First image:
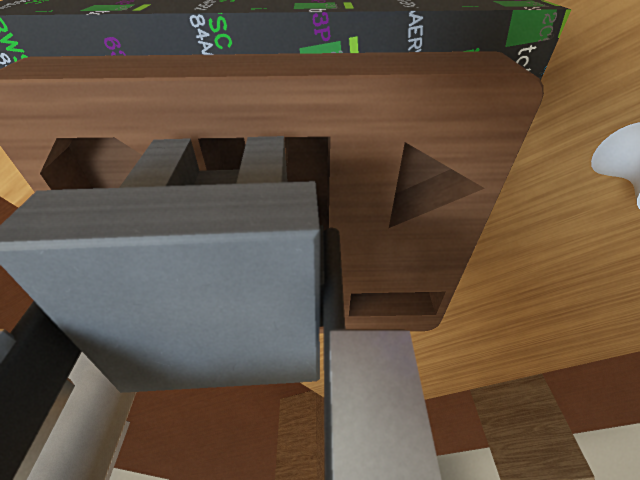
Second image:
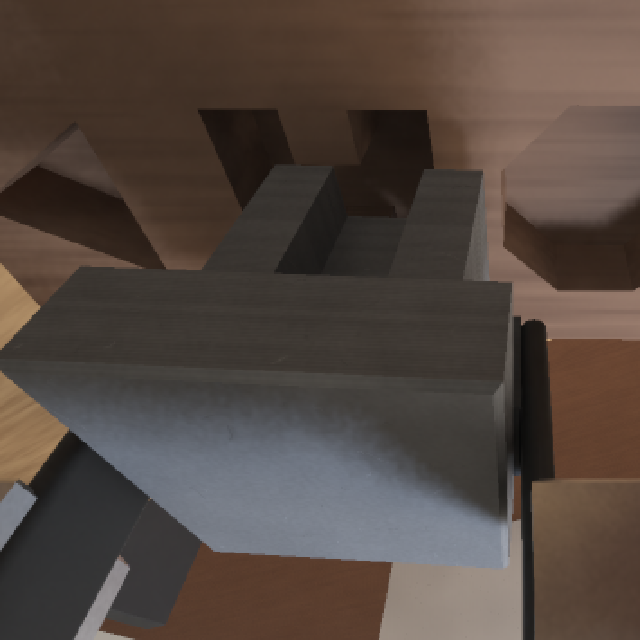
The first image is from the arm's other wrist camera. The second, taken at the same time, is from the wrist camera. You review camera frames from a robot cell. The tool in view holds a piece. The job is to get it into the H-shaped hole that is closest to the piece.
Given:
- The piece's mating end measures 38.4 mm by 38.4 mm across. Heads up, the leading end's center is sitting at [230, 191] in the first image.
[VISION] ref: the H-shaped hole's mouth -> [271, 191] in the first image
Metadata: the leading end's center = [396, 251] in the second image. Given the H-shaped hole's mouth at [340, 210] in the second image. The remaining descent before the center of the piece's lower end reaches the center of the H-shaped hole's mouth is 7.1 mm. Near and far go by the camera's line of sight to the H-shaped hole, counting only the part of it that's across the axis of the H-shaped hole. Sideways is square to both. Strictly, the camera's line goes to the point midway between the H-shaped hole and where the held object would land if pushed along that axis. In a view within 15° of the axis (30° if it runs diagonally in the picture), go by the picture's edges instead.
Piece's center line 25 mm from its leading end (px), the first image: [218, 241]
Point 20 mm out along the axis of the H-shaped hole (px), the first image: [265, 228]
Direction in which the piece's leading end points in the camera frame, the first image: [-0.06, -0.67, 0.74]
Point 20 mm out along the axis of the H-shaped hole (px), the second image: [313, 269]
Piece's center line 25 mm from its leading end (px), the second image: [367, 339]
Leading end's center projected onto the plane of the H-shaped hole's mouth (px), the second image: [402, 231]
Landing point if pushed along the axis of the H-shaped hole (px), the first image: [234, 180]

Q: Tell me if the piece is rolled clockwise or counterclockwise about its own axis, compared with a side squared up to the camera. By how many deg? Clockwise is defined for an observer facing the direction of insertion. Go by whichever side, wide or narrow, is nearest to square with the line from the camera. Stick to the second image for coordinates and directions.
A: Counterclockwise, 23.6°

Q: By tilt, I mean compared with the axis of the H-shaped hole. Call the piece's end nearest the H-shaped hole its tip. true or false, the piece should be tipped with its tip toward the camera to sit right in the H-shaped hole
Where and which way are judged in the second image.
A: false

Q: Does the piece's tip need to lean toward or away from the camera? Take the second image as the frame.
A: It needs to lean away from the camera.

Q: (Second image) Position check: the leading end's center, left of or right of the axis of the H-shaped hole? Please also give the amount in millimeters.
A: Right, 13.4 mm

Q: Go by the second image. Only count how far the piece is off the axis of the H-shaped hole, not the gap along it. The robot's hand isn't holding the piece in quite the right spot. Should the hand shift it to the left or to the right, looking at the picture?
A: It should shift it to the left.

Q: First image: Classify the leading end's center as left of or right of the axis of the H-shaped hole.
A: Left

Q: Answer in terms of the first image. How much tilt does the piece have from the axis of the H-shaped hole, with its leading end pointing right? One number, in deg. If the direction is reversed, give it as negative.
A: -1.5
